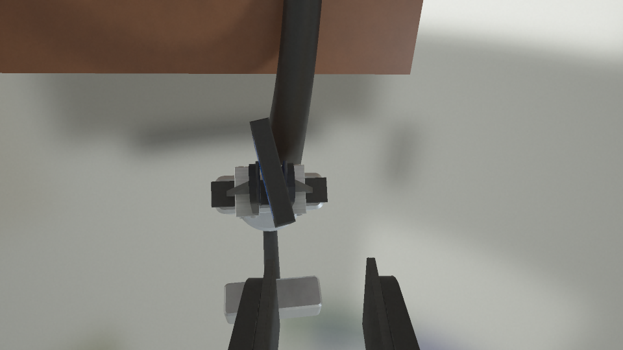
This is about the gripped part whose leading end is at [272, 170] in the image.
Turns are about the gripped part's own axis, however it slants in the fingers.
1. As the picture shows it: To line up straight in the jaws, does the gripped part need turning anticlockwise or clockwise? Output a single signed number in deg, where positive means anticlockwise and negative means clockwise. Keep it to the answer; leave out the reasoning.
-12

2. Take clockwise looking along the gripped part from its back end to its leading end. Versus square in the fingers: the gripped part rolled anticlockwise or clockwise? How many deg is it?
12° clockwise
